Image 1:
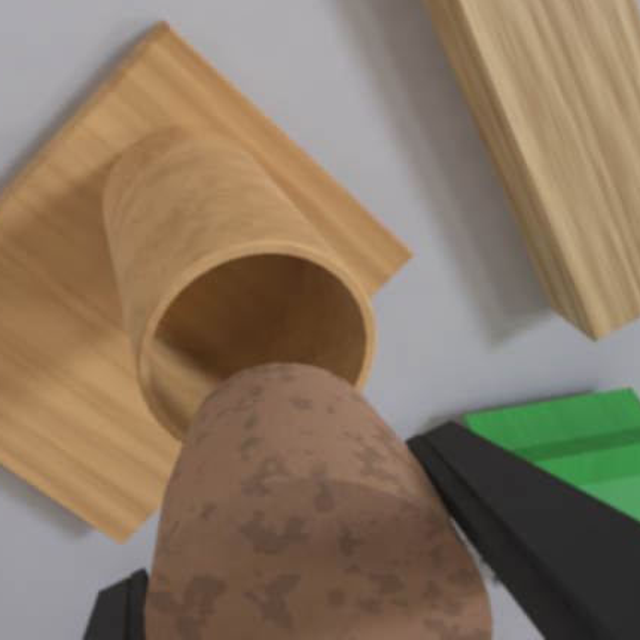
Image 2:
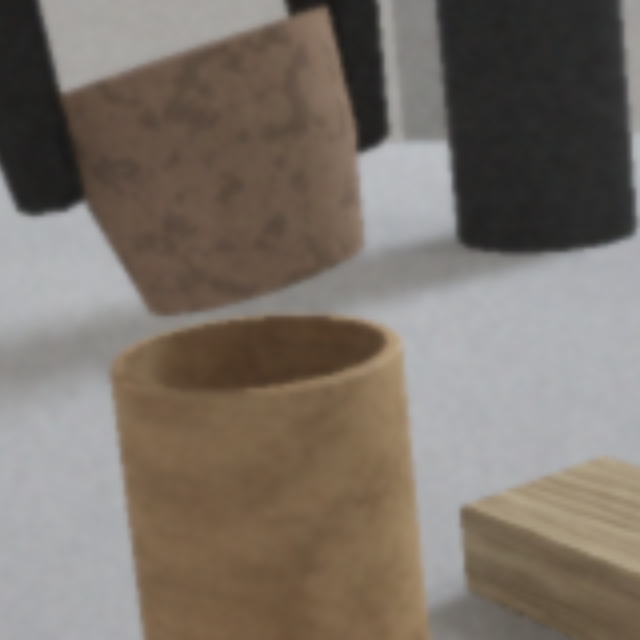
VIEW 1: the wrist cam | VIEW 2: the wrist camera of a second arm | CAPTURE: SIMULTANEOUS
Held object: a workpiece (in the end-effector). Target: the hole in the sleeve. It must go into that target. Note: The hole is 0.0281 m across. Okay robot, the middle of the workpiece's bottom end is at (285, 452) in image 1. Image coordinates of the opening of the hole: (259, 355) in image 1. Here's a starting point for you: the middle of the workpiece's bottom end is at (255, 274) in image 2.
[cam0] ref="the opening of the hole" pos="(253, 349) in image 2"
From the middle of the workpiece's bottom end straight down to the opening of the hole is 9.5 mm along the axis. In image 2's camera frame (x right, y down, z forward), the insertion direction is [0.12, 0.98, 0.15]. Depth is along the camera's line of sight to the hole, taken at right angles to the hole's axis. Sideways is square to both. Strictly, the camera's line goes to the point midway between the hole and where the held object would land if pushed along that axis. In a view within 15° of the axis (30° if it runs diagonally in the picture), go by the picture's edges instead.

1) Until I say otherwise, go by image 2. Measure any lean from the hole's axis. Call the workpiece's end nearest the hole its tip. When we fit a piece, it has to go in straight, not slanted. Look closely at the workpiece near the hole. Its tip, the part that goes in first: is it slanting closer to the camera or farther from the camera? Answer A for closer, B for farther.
A
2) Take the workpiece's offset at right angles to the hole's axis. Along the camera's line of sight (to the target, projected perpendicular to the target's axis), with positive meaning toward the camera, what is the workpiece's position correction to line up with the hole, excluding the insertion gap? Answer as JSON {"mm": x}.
{"mm": -6.5}
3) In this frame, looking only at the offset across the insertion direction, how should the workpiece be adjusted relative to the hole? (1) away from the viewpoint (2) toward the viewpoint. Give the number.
1
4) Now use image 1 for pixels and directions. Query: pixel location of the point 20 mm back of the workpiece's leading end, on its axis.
(309, 595)
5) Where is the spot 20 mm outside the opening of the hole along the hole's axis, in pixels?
(314, 468)
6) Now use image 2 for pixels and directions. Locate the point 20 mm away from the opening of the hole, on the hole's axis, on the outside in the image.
(233, 164)
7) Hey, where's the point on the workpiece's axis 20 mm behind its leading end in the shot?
(194, 86)
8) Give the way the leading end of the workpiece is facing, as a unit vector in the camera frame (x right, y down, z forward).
[0.32, 0.94, 0.10]
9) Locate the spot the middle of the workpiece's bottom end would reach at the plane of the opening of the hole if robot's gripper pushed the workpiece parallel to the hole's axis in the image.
(265, 365)
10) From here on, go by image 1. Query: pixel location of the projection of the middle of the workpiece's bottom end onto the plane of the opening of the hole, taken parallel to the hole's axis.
(262, 401)
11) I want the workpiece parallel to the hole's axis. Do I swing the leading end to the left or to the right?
left
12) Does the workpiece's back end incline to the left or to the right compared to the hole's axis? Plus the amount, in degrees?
left, 9.5 degrees
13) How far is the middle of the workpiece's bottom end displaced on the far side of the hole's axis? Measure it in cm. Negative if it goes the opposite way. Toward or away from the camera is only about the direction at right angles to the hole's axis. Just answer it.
0.62
